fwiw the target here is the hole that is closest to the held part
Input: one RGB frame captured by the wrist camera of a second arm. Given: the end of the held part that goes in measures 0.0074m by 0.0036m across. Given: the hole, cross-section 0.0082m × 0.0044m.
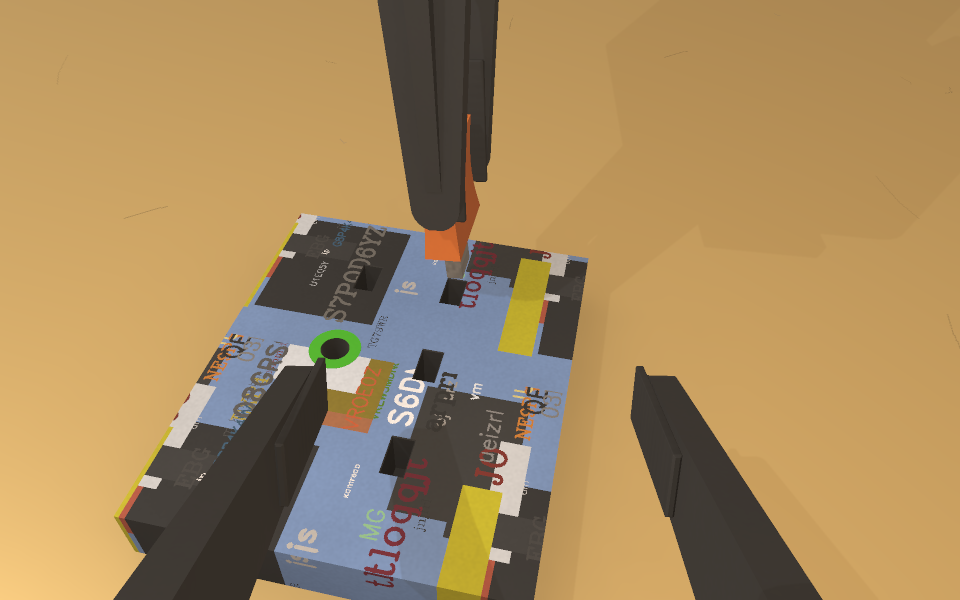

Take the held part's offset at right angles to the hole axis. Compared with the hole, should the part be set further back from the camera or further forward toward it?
Further forward
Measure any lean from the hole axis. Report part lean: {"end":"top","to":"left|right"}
{"end":"top","to":"left"}
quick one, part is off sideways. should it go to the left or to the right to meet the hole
to the left
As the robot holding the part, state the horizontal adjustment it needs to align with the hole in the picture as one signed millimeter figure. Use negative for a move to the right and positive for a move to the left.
+1.1 mm
